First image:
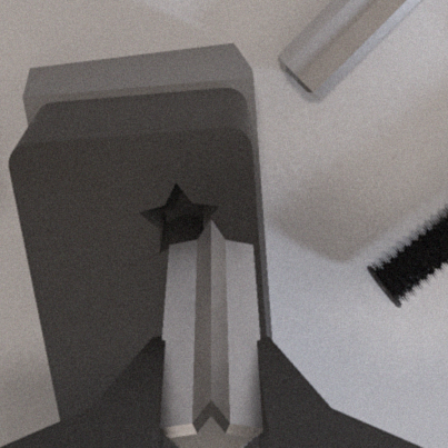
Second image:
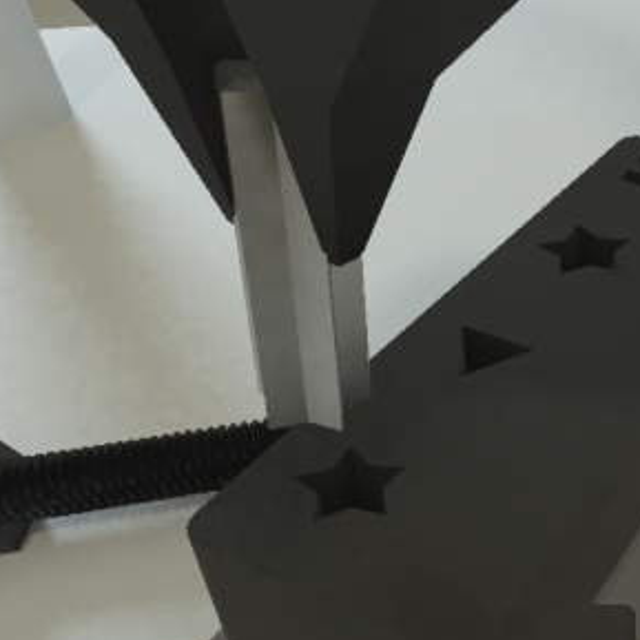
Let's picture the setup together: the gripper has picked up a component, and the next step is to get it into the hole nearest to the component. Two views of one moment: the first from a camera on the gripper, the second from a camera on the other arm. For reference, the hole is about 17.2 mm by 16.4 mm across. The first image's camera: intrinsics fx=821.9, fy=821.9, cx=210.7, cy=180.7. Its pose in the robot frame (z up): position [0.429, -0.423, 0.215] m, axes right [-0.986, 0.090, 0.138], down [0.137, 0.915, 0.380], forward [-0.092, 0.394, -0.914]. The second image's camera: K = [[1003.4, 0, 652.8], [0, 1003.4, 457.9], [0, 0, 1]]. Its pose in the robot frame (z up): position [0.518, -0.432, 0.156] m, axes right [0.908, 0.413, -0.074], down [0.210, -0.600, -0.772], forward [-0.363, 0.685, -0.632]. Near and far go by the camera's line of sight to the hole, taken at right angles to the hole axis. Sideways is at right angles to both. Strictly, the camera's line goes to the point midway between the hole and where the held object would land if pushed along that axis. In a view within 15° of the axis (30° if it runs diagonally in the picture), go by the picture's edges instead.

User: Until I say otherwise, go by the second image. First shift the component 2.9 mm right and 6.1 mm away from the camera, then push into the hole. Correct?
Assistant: Not yet. That move goes the wrong way. Tilt the component's rear end 5 degrees left and 5 degrees towards the camera, pivoting on its tip. Roll it 5 degrees counterclockwise, as seen from its rear end. Move the component 2.9 mm right and 6.1 mm towards the camera. Then slide it straight in.
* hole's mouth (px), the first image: [180, 221]
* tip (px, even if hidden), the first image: [211, 252]
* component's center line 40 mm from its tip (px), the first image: [211, 399]
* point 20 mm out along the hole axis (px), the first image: [176, 267]
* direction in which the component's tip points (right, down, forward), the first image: [0.00, -0.50, 0.87]
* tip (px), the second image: [313, 409]
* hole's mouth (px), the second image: [350, 484]
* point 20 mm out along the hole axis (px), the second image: [329, 383]
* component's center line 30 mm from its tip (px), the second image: [293, 221]
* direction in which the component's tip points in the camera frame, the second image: [-0.11, 0.80, 0.59]
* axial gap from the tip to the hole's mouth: 11.0 mm
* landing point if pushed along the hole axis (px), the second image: [325, 462]
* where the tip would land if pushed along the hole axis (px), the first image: [211, 228]
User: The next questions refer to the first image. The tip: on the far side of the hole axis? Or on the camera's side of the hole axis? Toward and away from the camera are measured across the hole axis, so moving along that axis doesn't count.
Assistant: far side
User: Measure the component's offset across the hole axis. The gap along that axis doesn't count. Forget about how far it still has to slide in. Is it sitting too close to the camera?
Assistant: No
